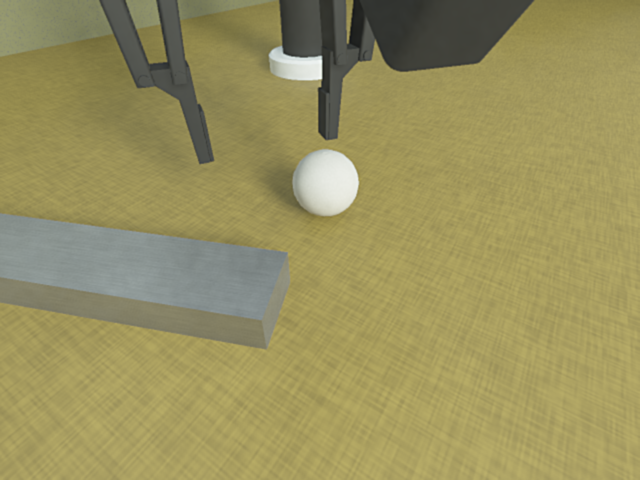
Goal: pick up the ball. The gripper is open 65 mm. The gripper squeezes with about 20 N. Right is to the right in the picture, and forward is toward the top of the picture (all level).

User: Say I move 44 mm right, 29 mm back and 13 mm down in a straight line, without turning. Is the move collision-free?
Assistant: Yes.
